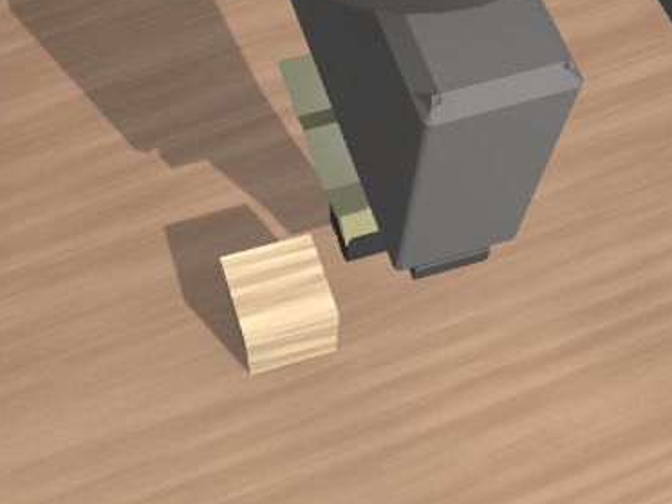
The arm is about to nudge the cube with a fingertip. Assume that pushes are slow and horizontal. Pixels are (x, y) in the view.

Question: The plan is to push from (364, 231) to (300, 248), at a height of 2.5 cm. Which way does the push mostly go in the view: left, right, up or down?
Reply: left

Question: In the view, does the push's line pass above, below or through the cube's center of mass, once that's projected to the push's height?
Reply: Above it

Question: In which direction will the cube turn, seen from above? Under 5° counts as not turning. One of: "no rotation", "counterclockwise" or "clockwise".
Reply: counterclockwise
